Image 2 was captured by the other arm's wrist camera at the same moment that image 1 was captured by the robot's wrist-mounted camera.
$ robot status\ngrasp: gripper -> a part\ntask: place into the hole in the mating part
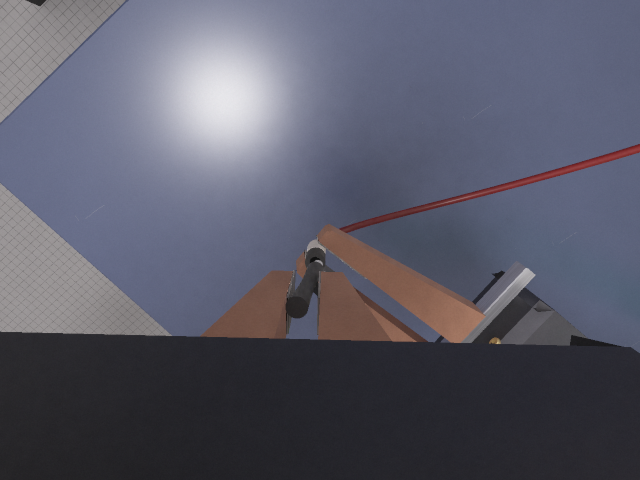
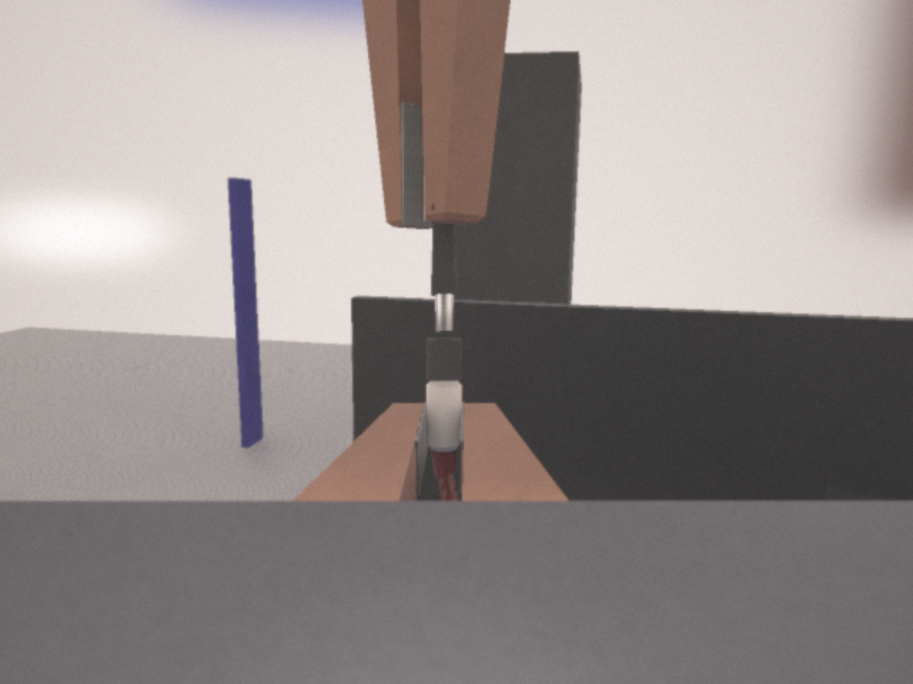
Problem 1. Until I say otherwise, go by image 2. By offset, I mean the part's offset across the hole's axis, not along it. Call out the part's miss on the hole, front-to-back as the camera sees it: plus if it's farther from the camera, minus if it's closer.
-1.0 mm
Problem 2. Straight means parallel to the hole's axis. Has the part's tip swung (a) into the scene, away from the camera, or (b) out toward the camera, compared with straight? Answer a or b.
b
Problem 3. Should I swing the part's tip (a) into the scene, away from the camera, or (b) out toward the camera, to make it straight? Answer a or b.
a
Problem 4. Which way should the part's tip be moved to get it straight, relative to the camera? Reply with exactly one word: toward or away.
away
